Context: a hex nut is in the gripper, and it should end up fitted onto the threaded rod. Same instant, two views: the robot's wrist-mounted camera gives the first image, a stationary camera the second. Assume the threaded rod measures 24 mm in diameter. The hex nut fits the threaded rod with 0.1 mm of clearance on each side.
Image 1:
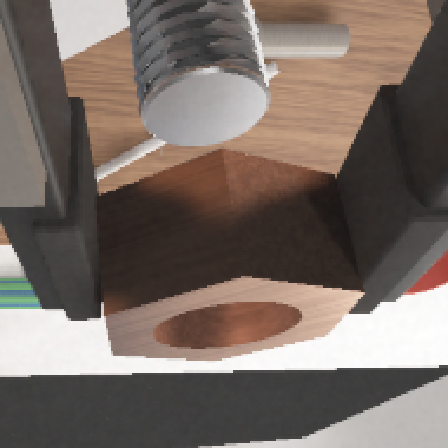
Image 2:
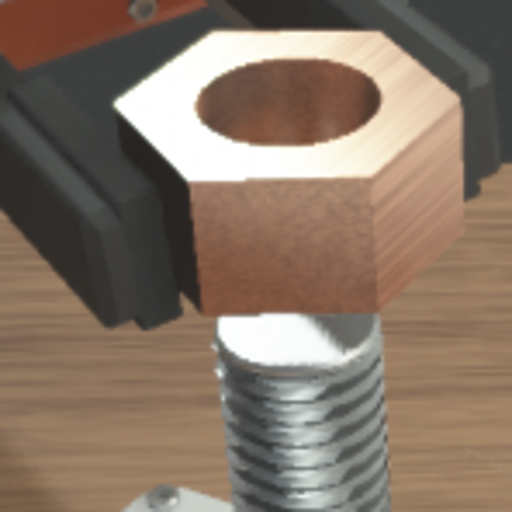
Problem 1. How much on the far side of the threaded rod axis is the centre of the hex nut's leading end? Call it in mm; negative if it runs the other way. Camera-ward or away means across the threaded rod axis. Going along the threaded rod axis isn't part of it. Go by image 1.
+5.5
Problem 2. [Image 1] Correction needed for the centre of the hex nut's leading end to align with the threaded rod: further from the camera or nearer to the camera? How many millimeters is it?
5.5 mm nearer
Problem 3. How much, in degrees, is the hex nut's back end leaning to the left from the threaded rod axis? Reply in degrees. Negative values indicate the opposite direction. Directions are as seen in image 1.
0.0
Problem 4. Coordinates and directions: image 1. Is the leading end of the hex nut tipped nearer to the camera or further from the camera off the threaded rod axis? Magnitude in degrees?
0.0°
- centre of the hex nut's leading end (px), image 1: (208, 215)
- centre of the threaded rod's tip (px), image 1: (205, 112)
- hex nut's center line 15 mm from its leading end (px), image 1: (221, 295)
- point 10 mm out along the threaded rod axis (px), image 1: (213, 160)
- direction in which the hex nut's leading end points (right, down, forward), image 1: [-0.08, -0.90, 0.43]
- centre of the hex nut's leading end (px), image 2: (298, 236)
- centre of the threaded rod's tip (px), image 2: (297, 321)
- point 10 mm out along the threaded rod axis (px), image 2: (292, 261)
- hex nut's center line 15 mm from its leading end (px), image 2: (291, 137)
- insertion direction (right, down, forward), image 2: [-0.02, 0.82, 0.58]
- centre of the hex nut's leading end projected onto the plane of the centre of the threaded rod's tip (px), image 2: (307, 345)
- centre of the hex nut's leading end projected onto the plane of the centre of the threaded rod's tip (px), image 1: (195, 132)
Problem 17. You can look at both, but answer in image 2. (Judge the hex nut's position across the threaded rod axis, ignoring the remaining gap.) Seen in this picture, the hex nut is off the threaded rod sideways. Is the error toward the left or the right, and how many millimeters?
Toward the right, 1.1 mm
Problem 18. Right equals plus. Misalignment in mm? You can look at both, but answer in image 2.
1.1 mm
